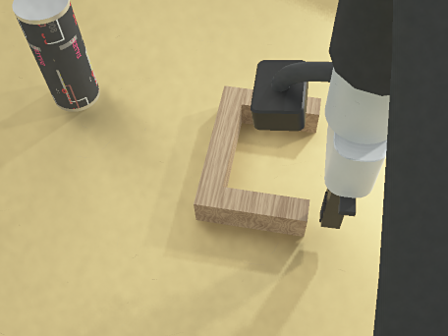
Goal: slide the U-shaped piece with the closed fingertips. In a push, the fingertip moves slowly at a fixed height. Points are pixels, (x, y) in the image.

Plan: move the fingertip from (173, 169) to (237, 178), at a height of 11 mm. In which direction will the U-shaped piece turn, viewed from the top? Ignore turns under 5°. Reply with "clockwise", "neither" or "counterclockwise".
counterclockwise
